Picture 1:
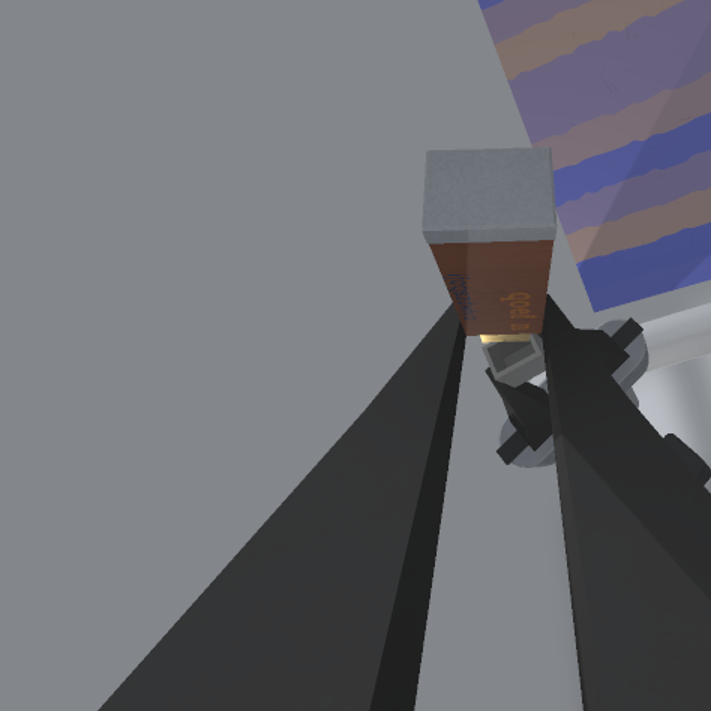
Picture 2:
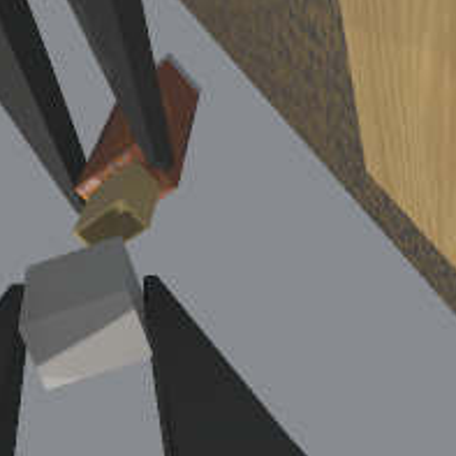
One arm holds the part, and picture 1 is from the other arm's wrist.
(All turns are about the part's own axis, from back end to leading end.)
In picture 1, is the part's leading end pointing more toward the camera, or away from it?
toward
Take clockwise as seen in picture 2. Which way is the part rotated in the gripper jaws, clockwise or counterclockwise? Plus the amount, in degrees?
counterclockwise, 17°
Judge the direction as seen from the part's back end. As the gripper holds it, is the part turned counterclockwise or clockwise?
counterclockwise
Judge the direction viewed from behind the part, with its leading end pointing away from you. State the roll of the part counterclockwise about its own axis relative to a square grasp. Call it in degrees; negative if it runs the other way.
17
